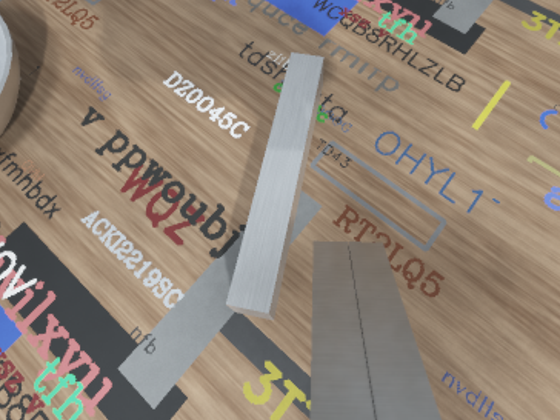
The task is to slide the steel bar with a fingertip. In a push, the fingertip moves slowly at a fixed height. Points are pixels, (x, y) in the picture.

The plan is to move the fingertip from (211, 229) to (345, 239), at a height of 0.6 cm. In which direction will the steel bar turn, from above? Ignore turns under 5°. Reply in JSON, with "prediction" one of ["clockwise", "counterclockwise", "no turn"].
{"prediction": "counterclockwise"}
